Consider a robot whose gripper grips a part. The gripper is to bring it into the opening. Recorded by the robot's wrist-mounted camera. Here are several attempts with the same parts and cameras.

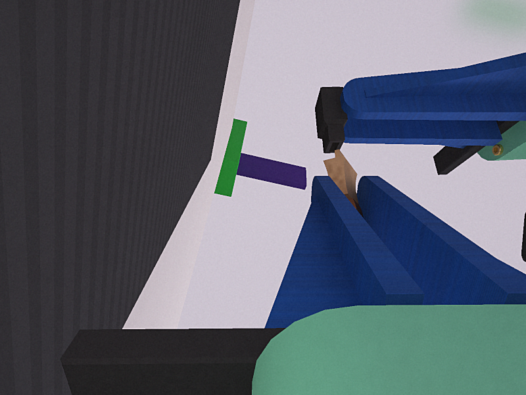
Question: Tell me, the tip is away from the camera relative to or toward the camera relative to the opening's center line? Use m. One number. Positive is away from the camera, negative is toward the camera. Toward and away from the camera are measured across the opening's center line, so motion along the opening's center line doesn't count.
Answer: -0.005
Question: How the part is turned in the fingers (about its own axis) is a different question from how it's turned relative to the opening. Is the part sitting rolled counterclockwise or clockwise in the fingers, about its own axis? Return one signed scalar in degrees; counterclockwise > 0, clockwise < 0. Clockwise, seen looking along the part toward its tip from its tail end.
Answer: 31
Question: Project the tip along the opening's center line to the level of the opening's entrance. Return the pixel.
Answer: (337,140)
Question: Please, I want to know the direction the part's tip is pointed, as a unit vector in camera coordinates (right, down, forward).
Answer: [-0.01, -0.94, 0.35]

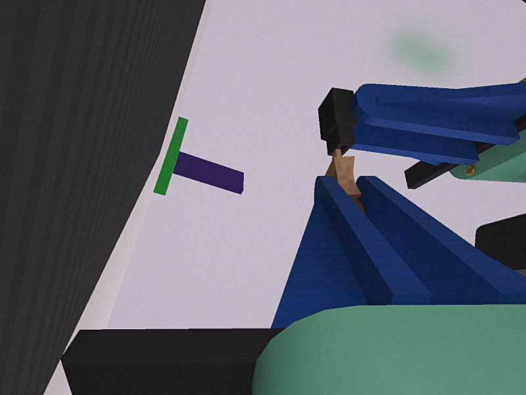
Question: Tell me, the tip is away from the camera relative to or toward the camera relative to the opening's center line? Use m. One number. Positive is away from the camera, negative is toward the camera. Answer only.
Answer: -0.004
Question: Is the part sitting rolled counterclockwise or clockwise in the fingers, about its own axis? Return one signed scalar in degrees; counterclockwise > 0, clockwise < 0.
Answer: 0
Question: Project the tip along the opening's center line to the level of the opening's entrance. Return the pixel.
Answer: (335,146)
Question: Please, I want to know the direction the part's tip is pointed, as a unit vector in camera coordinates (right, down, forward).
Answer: [-0.05, -0.94, 0.34]

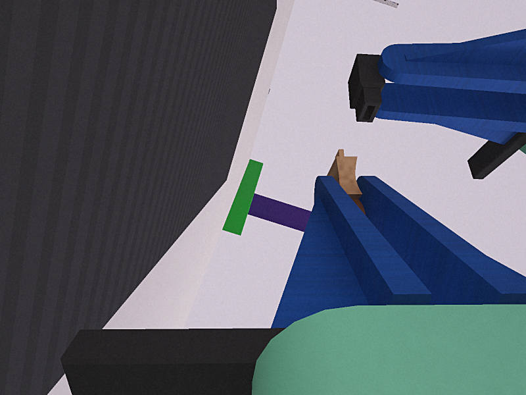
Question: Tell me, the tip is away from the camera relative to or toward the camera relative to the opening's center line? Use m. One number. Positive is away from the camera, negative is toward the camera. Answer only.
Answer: 0.005
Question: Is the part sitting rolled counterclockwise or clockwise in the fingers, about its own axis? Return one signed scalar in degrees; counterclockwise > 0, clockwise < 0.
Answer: 0
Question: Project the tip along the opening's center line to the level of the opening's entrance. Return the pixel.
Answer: (337,126)
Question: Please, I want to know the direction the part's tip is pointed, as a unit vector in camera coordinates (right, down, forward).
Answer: [-0.01, -0.94, 0.35]

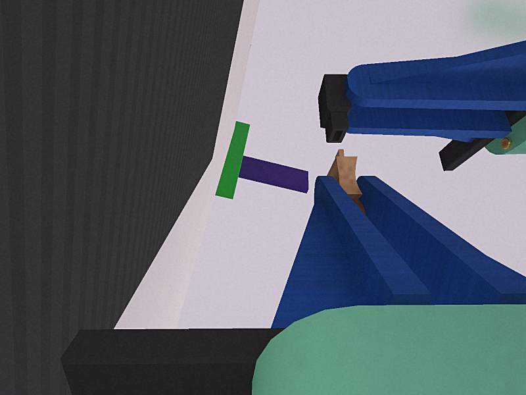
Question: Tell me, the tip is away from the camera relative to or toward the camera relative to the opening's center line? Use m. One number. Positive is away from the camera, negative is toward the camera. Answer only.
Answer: 0.000
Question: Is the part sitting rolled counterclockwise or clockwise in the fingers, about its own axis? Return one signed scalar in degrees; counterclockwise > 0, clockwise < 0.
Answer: 0
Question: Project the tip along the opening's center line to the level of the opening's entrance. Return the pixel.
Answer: (337,136)
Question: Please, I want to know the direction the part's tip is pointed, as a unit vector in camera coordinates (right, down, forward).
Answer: [-0.01, -0.94, 0.35]

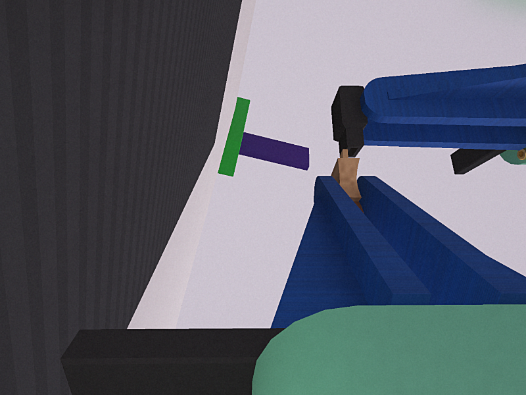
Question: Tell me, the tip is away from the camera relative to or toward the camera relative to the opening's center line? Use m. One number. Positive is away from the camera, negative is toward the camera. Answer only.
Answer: -0.001
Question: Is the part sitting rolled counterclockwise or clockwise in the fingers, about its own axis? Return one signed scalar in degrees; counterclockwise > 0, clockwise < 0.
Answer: 5
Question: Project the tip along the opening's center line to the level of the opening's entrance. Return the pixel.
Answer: (343,152)
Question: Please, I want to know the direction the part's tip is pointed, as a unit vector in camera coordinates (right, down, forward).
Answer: [0.05, -0.96, 0.28]

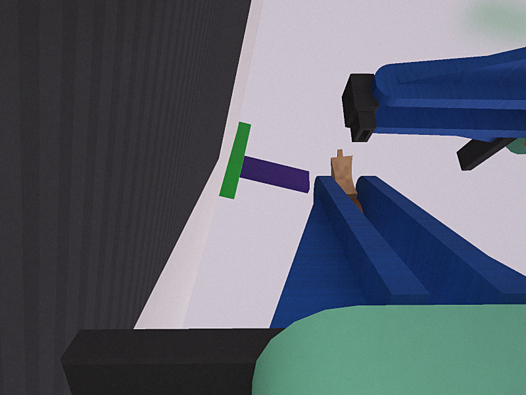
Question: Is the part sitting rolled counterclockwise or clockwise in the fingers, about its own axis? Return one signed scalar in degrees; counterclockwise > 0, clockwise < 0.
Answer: 13
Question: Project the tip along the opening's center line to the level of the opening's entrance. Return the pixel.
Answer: (337,136)
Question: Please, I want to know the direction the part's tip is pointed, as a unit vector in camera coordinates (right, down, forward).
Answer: [-0.01, -0.94, 0.35]

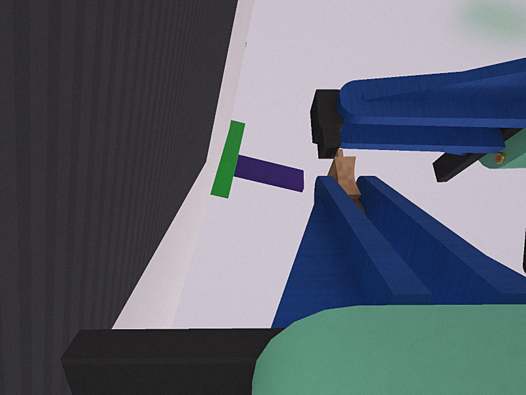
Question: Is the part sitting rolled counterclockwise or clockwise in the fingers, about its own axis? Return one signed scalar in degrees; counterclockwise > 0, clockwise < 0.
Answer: 2
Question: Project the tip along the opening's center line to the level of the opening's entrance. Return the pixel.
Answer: (338,152)
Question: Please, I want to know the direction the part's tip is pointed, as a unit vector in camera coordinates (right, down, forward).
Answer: [-0.02, -0.94, 0.34]

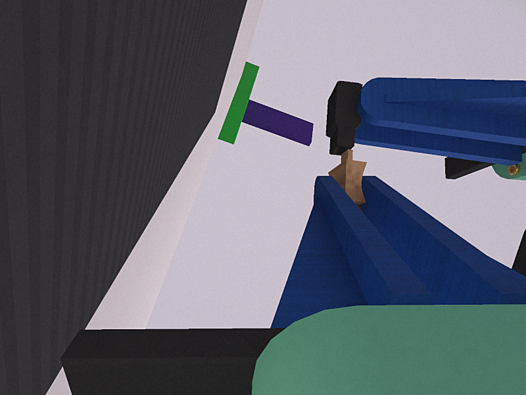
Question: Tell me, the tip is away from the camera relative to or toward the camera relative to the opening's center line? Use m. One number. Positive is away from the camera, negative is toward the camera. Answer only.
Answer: 0.001
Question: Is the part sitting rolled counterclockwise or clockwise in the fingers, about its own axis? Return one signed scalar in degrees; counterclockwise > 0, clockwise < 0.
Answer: -8
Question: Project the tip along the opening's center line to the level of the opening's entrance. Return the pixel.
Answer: (346,151)
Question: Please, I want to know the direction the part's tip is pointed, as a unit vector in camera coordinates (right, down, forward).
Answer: [0.09, -0.98, 0.19]
